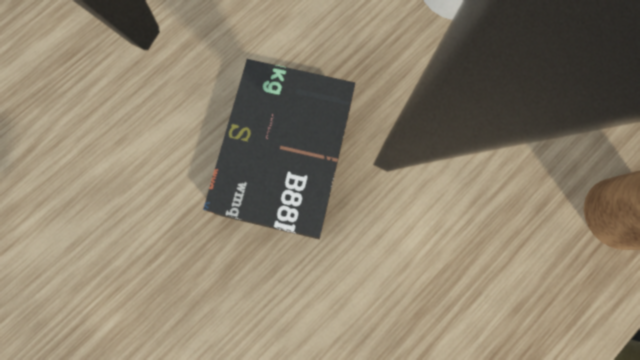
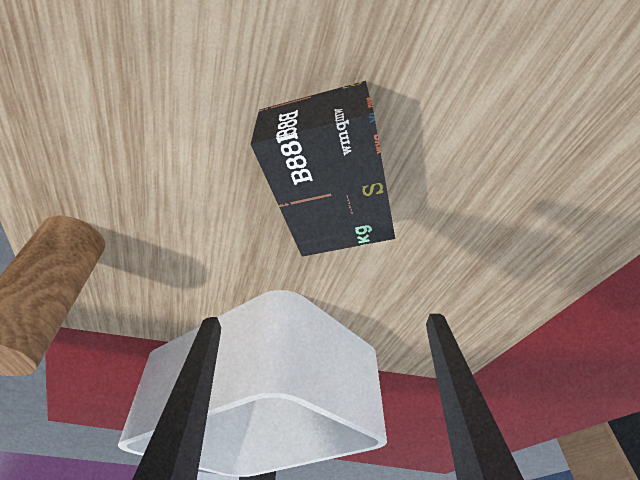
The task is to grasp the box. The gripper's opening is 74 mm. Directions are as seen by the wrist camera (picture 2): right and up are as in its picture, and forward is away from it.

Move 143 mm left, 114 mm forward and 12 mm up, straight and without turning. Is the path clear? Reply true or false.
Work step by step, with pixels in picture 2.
Path of the gripper's tip: (323, 320) to (108, 264)
Height above the table: 111 mm to 21 mm
After 139 mm, a finger hits the wooden cylinder at (27, 357).
Answer: false

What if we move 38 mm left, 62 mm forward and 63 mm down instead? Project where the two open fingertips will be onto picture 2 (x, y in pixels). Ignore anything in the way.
(180, 413) and (320, 411)

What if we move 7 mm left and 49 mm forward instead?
(232, 299) and (383, 296)
